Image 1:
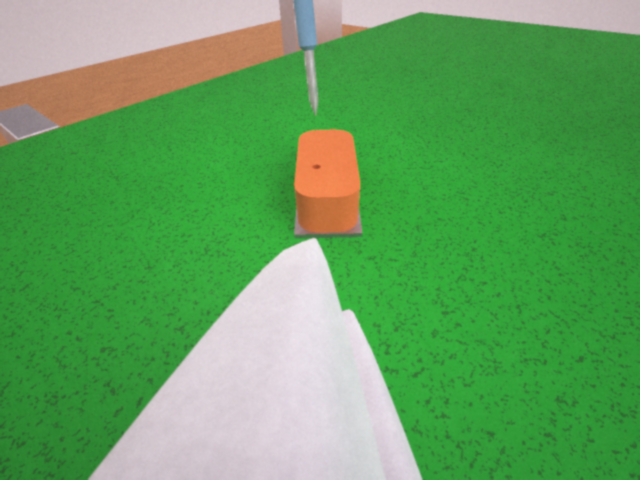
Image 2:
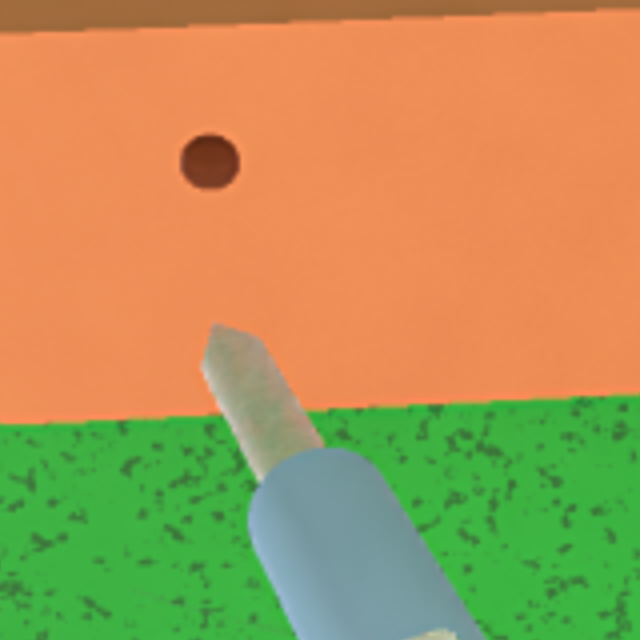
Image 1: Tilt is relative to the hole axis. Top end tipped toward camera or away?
away

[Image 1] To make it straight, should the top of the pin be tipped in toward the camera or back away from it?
It should be tipped 11 degrees in toward the camera.

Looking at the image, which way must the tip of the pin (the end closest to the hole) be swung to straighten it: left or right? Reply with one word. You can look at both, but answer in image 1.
left

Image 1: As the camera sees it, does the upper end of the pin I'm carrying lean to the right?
No
